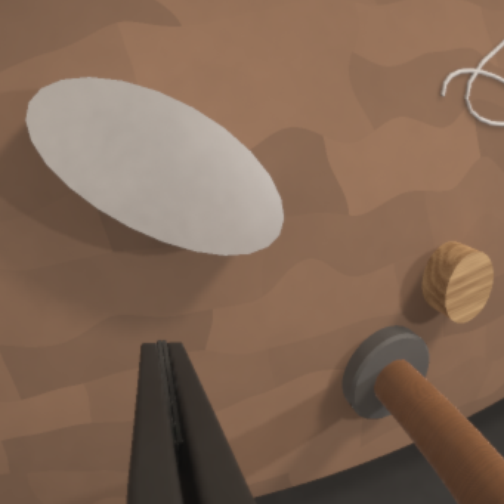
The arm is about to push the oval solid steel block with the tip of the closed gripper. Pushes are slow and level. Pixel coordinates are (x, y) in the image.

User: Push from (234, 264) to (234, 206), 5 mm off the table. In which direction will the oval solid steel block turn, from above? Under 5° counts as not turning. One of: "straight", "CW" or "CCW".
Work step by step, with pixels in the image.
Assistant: In the image, it goes mostly up.
The center of mass is at (157, 165).
The push's line passes right of the center of mass.
Pushing up, right of the center of mass, turns it counterclockwise.
Answer: CCW
